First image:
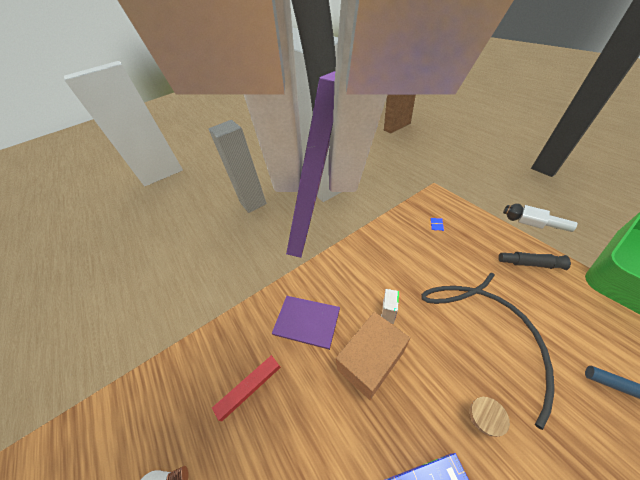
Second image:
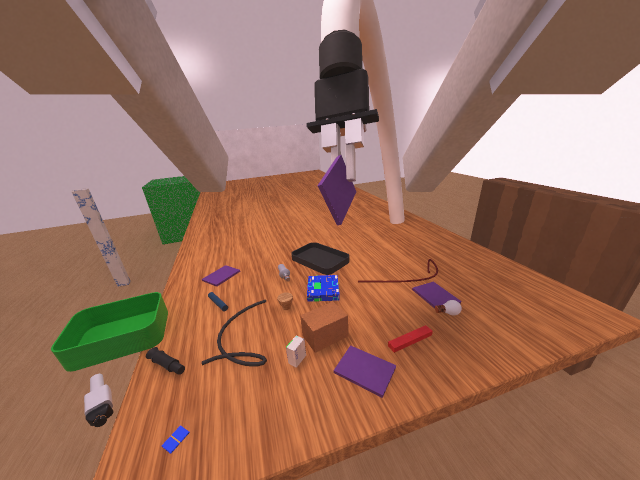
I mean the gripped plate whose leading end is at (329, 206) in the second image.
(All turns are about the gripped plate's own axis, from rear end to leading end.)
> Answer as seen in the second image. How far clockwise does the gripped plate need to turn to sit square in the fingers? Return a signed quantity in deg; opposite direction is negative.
12
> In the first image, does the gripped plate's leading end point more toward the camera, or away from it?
away
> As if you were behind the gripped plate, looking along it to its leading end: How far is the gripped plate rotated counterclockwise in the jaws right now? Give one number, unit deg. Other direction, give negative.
-12
